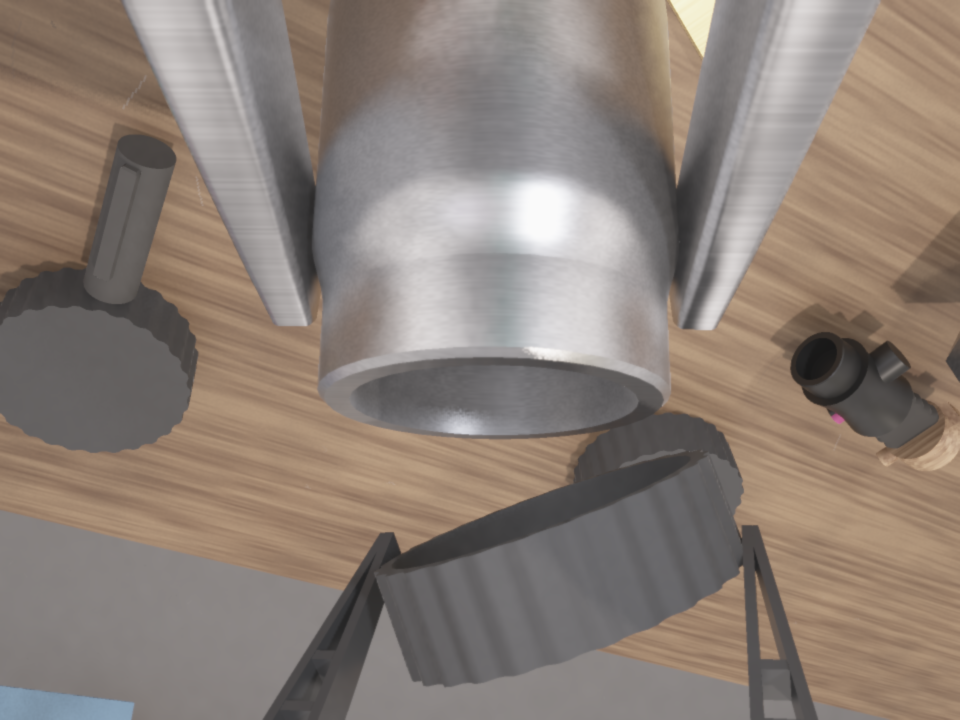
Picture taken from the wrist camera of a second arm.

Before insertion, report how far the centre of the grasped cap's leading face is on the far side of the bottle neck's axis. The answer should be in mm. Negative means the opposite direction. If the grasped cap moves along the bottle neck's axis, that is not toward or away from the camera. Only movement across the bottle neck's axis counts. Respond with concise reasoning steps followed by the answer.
Leading end at (539, 509), bottle neck at (493, 405)
Gap along the axis ≈ 12.1 mm
Pushed straight on, it lands at (539, 435)
Its miss has a component of 29.4 px further from the camera
Scale that way ≈ 1.46 px/mm
Offset = 29.4 / 1.46 = 20.1 mm
Answer: 20.1
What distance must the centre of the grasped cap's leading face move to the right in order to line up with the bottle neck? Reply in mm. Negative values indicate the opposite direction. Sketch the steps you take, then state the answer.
Leading end at (539, 509), bottle neck at (493, 405)
Gap along the axis ≈ 12.1 mm
Pushed straight on, it lands at (539, 435)
Its miss has a component of 45.9 px to the right
Scale that way ≈ 6.56 px/mm
Offset = 45.9 / 6.56 = 7.0 mm
Answer: -7.0
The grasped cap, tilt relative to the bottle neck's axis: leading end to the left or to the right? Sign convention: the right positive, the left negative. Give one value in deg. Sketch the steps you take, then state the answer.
Leading end at (539, 509)
10 mm back along its center line: (561, 569)
If it were straight, that would be at (540, 574)
The difference has a component of 22.1 px to the right
At about 6.38 px/mm, that's 22.1 / 6.38 = 3.5 mm
Its tail end leans asin(3.5 / 10) = 20° that way, so its leading end points to the left
Answer: -20
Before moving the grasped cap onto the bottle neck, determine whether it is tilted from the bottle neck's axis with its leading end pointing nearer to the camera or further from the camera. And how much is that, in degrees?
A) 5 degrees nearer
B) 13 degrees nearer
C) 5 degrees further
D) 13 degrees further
B
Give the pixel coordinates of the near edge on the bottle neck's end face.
(488, 357)
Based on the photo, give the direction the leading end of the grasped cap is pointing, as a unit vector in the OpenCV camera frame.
[-0.34, -0.94, 0.08]
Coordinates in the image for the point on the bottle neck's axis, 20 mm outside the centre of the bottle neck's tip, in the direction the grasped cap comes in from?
(492, 548)
